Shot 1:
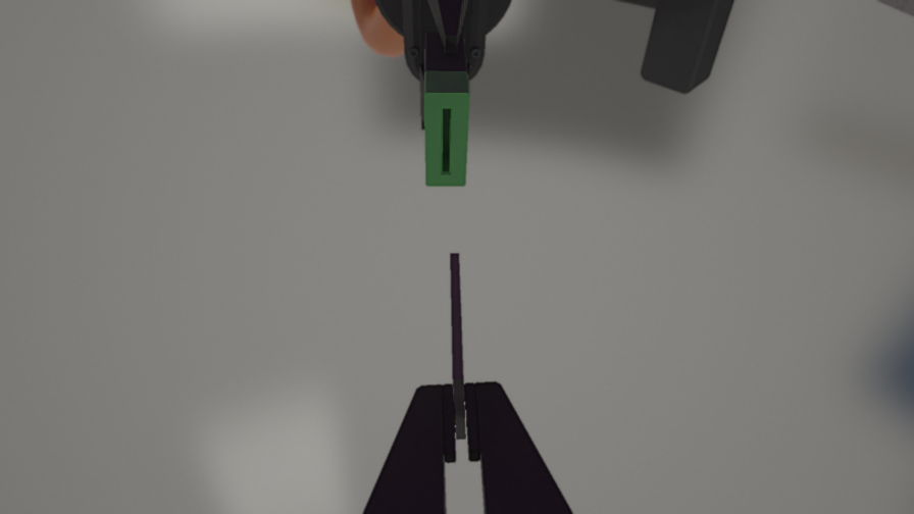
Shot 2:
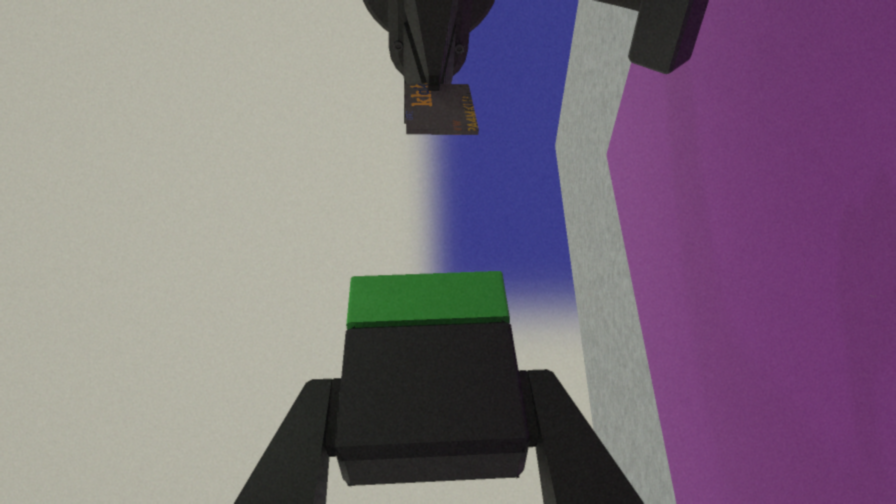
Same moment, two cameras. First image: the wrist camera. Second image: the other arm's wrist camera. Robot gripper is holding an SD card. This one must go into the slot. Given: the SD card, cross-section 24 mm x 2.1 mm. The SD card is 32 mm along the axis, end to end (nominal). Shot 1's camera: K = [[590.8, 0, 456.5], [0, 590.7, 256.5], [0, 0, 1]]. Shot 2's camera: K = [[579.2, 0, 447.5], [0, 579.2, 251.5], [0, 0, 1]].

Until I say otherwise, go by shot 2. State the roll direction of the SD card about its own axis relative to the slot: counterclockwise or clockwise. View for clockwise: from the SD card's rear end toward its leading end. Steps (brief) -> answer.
Across its leading end, its midline runs from (406,132) to (478,132)
Matched to the slot, that would run from (406,133) to (478,130)
So it's rolled about 3° counterclockwise
So: Counterclockwise
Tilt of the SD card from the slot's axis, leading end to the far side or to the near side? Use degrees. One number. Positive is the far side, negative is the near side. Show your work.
Leading end at (442,132)
20 mm back along its center line: (438,102)
If it were straight, that would be at (440,101)
The difference has a component of 0.6 px to the far side
At about 2.53 px/mm, that's 0.6 / 2.53 = 0.2 mm
Its rear end leans asin(0.2 / 20) = 1° that way, so its leading end points to the near side
So: -1
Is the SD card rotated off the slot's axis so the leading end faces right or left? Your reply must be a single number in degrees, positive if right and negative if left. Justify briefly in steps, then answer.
Leading end at (442,132)
20 mm back along its center line: (438,102)
If it were straight, that would be at (440,101)
The difference has a component of 1.6 px left
At about 2.82 px/mm, that's 1.6 / 2.82 = 0.6 mm
Its rear end leans asin(0.6 / 20) = 2° that way, so its leading end points right
So: 2
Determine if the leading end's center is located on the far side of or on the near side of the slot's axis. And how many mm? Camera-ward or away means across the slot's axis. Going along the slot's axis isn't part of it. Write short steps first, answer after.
Shot 2: leading end at (442,132), slot at (427,293)
Shot 1: leading end at (456,288), slot at (446,142)
Let g be the gap along the axis, d the offset away from shot 2's camera, and s the offset to the right in shot 2
s ≈ 6.9 mm
In shot 2 it looks 52.8 mm out along the axis: 0.74 g - 0.67 d + 0.02 s = 52.8
In shot 1 it looks 1.0 mm across the axis (right is positive): -1.0 d + 0.08 s = 1.0
Solving: g = 70.8 mm, d = -0.4 mm
So: 0.4 mm to the near side
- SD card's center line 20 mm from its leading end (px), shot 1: (458,360)
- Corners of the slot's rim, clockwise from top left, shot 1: (442,109), (450,109), (449,173), (442,173)
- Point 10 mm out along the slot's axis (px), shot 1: (447,160)
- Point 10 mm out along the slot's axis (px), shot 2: (426,264)
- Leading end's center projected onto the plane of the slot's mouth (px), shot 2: (455,290)
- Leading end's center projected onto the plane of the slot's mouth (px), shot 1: (448,124)
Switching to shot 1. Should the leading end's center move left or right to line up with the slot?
Left
